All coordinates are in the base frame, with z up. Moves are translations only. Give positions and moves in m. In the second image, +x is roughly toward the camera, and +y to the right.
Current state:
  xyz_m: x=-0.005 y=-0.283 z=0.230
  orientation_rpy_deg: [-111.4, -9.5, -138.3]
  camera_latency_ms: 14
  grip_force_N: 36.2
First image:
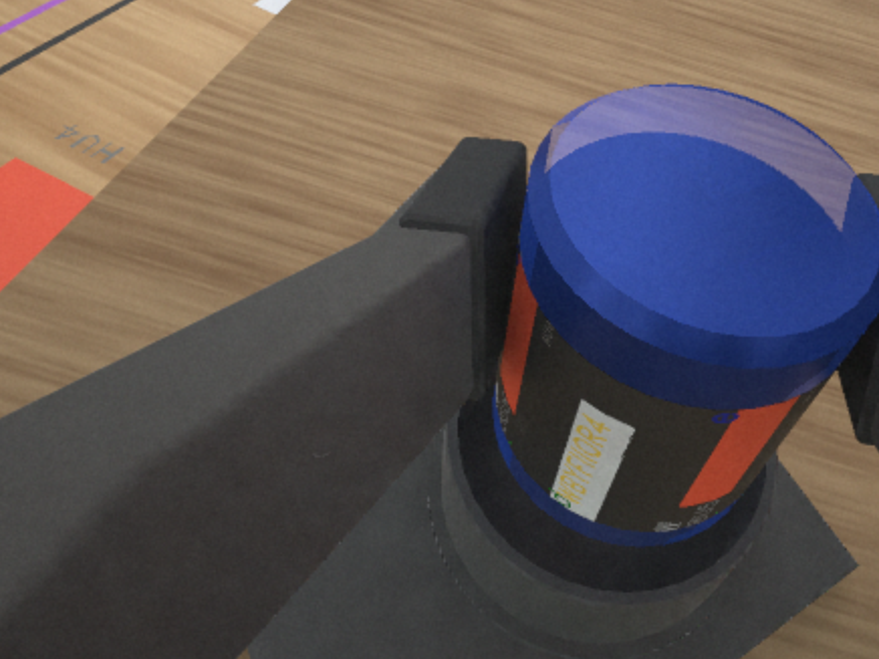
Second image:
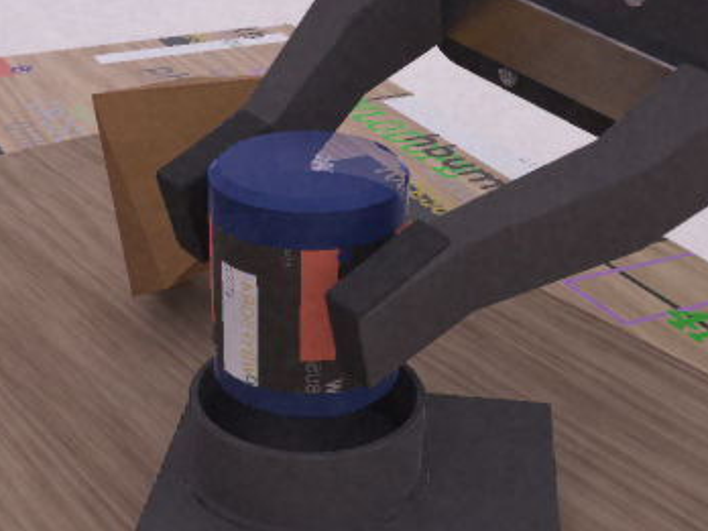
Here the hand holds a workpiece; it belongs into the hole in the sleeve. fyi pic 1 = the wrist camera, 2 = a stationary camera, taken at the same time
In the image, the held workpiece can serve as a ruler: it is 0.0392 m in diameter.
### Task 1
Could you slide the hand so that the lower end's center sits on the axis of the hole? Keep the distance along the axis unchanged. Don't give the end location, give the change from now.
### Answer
x=0.001 y=0.000 z=0.000
